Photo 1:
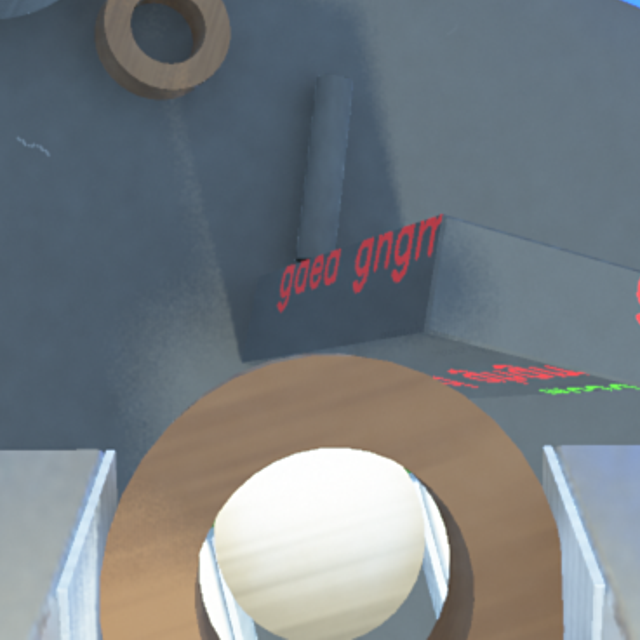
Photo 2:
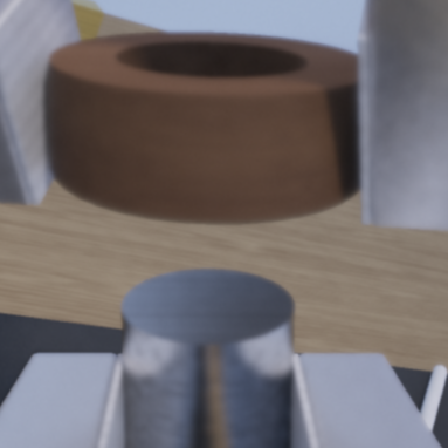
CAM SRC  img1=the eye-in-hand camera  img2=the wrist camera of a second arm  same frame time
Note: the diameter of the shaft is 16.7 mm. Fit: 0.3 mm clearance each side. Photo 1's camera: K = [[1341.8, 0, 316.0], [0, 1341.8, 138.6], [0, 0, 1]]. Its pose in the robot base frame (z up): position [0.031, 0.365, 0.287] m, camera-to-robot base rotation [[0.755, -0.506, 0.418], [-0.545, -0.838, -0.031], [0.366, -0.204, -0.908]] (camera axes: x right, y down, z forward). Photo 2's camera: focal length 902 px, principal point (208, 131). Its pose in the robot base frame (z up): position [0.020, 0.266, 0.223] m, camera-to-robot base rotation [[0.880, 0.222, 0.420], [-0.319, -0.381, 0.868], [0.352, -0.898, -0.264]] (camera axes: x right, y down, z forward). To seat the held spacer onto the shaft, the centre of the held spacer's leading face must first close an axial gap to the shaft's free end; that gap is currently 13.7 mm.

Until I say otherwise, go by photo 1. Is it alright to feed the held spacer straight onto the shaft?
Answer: Yes. It's lined up and straight, so push it straight on.
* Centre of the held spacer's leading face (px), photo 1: (325, 564)
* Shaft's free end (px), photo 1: (320, 534)
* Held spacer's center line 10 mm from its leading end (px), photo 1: (335, 591)
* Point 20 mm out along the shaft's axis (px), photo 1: (327, 576)
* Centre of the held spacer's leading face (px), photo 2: (208, 167)
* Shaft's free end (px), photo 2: (208, 303)
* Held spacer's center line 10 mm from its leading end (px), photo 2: (211, 61)
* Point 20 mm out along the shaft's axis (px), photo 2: (208, 101)
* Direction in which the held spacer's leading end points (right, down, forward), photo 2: [-0.03, 0.96, 0.27]
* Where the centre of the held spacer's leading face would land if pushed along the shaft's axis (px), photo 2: (208, 304)
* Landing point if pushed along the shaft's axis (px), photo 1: (320, 536)

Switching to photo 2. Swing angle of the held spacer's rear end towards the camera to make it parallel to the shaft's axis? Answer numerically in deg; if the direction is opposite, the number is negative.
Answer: -0.9

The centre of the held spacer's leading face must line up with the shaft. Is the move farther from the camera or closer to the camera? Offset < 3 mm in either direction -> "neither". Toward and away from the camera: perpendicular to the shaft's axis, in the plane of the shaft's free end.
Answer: neither

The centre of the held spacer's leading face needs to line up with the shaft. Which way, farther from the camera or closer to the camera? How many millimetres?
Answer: 0 mm
